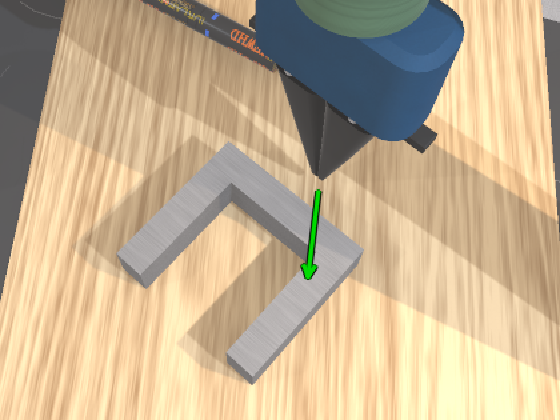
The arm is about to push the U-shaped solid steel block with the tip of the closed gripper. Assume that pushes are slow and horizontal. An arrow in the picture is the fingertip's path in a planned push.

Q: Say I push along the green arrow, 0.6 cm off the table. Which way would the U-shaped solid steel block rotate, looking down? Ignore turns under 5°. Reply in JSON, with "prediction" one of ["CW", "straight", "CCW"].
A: {"prediction": "CW"}

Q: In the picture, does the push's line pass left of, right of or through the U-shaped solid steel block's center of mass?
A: Right of it

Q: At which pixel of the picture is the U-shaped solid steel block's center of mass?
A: [251, 247]

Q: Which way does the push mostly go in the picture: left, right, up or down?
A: down

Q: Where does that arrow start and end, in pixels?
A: From [318, 191] to [307, 276]
